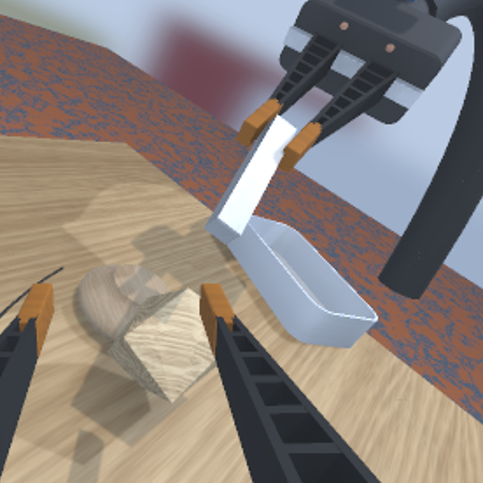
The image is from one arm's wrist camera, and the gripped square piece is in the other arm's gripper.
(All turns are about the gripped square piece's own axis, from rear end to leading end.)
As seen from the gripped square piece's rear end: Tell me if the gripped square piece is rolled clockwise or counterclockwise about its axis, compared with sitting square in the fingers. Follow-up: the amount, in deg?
counterclockwise, 18°

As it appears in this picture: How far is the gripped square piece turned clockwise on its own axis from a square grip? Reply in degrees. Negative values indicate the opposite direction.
18

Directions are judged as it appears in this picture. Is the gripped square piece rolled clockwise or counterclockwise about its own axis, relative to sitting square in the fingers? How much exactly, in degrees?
clockwise, 18°

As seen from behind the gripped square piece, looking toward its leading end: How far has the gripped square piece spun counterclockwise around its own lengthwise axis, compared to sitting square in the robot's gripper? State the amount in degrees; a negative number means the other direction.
18
